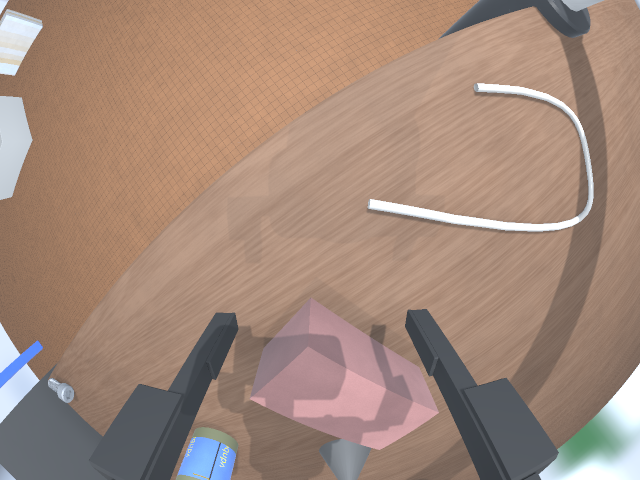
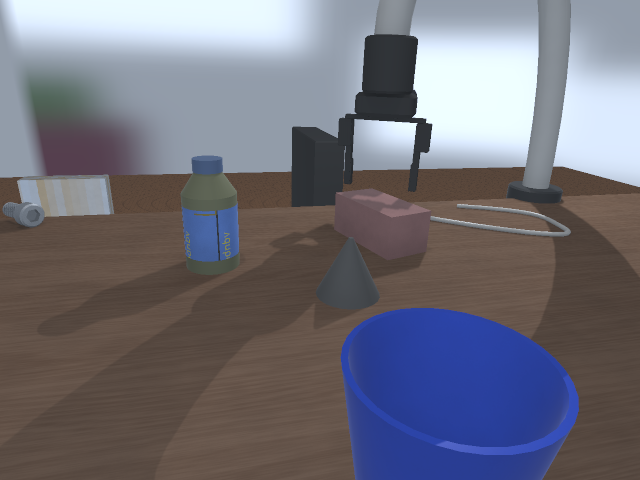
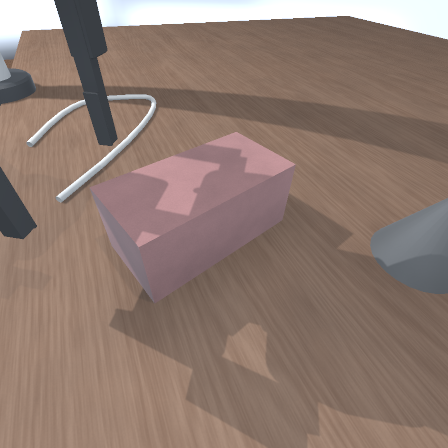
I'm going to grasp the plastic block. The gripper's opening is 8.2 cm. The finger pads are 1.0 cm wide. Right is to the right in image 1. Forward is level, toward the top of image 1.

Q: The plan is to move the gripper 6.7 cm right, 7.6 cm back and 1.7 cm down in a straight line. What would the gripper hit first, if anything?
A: The plastic block
